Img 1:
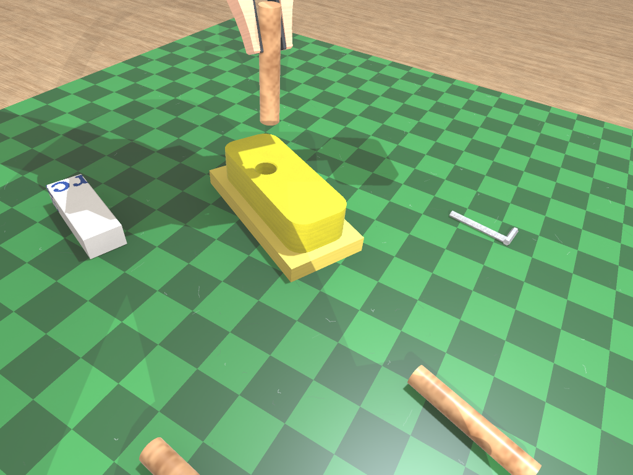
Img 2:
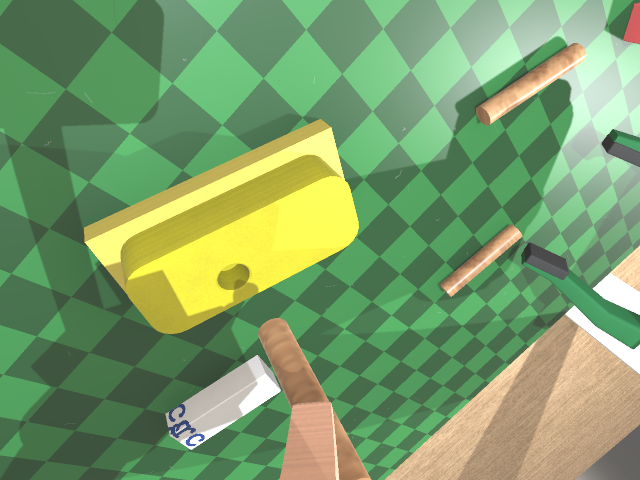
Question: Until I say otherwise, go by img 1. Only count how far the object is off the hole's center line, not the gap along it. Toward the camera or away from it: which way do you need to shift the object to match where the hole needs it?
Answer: Away
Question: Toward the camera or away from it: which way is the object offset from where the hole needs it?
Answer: Toward
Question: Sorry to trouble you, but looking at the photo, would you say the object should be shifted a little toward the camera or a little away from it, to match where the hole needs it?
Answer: away
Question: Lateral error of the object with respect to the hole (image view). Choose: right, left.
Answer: Right
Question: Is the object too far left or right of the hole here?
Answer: right
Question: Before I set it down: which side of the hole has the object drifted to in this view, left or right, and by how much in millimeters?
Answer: Right, 2.4 millimeters
